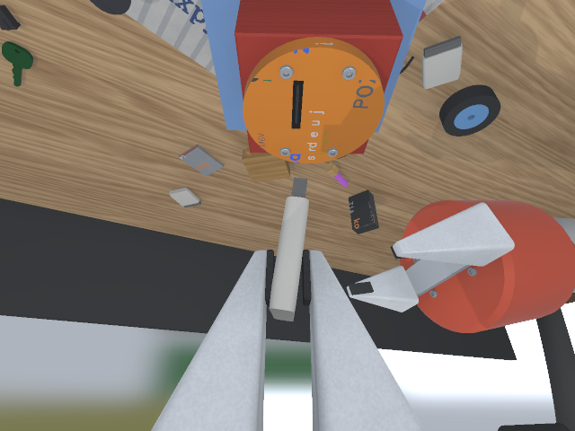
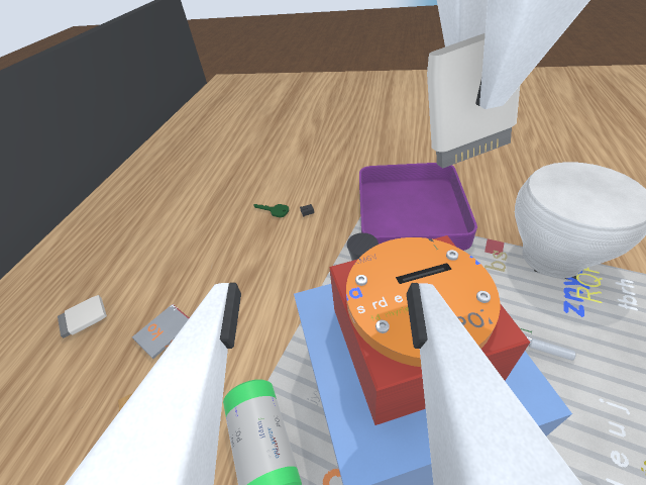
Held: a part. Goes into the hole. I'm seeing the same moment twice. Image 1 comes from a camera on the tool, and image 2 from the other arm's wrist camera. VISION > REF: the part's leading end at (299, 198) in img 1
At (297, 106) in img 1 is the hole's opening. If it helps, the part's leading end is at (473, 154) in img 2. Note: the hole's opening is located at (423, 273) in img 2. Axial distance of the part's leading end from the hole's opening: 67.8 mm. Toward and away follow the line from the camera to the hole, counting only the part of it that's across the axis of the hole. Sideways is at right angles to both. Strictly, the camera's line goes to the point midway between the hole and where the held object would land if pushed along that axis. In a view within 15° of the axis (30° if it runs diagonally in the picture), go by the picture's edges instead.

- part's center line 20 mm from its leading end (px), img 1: (292, 251)
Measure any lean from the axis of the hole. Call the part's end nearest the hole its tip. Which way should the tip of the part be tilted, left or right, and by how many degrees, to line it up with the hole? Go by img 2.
Left, 11 degrees
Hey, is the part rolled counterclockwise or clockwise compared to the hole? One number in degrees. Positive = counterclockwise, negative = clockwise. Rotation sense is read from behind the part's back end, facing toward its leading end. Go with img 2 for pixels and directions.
+1
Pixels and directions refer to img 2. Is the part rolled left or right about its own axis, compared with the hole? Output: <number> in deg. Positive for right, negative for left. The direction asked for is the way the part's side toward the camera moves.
+1
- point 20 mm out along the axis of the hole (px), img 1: (297, 133)
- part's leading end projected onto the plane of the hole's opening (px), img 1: (296, 83)
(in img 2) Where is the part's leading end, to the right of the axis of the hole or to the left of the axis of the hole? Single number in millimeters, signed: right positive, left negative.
+10.3
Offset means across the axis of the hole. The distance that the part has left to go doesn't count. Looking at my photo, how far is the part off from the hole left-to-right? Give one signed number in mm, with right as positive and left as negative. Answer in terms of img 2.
+10.3 mm
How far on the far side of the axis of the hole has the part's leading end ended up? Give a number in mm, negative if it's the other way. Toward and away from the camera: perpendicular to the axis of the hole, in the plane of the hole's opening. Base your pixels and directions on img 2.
+8.4
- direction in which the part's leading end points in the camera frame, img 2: [0.25, 0.75, 0.61]
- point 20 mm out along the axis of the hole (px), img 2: (428, 247)
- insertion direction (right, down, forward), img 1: [0.00, -0.85, 0.52]
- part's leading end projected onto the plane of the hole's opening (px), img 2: (446, 266)
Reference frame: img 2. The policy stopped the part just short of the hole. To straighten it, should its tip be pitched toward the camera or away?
Its tip should be pitched away from the camera.
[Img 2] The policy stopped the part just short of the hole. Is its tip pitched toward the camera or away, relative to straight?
Its tip is pitched toward the camera.
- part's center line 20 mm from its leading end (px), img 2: (474, 103)
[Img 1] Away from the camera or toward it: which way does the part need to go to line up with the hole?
away
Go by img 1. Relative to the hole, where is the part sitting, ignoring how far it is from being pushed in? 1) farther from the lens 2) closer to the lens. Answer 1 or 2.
2
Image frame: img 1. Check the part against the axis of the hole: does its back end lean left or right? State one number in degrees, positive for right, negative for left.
-8
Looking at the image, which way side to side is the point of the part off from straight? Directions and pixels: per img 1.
Right
